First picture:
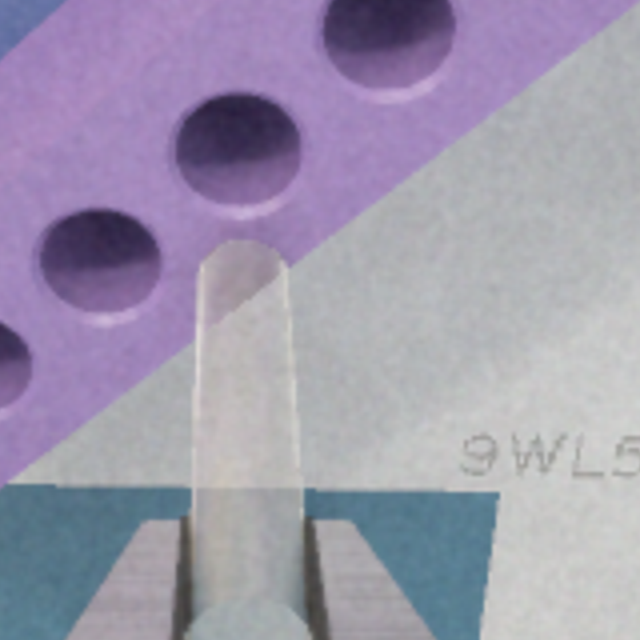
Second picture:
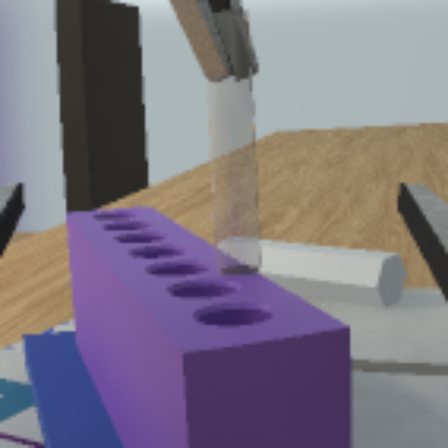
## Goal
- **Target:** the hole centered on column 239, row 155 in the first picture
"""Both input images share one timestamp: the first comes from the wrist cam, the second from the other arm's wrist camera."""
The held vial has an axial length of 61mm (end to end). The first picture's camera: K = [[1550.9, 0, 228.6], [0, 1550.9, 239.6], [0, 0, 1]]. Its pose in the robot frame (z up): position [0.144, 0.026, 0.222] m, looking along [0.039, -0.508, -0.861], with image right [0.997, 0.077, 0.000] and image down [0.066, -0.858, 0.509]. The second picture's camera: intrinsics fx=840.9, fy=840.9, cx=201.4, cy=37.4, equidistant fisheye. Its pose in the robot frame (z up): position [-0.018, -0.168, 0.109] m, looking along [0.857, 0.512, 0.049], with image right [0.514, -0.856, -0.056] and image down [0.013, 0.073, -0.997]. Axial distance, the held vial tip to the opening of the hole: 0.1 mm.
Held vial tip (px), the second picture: (239, 270)
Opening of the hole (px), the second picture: (178, 268)
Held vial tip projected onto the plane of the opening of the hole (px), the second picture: (239, 270)
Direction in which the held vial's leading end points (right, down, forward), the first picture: [0.00, -0.51, 0.86]
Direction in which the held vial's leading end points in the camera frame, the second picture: [0.06, 1.00, -0.05]
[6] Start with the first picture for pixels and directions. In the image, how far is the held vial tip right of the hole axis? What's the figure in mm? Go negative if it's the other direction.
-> +0.3
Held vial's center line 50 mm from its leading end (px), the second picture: (227, 59)
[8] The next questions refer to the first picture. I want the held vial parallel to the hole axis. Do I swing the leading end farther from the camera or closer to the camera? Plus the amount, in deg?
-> 0°
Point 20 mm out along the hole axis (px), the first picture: (240, 244)
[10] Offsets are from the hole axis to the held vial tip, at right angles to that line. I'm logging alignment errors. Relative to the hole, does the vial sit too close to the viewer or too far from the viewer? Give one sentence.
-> It sits too far from the viewer.
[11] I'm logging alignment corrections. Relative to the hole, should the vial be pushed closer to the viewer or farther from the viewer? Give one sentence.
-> It should be pushed closer to the viewer.
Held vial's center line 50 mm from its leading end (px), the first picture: (247, 558)
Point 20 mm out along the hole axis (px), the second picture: (174, 187)
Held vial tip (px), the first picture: (243, 273)
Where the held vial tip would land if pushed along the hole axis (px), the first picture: (243, 273)
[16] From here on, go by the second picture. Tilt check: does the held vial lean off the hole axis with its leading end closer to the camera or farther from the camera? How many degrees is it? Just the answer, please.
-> 0°
